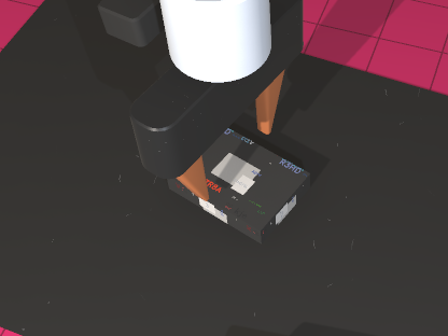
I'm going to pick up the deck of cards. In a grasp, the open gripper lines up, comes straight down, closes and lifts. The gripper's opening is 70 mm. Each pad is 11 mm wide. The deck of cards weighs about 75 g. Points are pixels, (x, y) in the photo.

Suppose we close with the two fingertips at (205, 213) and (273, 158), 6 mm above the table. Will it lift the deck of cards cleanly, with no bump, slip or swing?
Yes.
